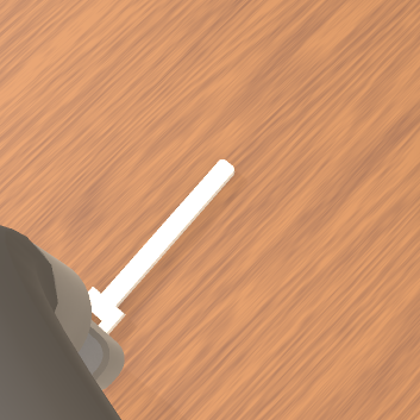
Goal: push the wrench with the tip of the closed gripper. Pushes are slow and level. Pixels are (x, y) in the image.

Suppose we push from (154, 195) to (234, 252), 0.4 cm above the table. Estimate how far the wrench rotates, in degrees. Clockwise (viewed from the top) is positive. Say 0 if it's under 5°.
36
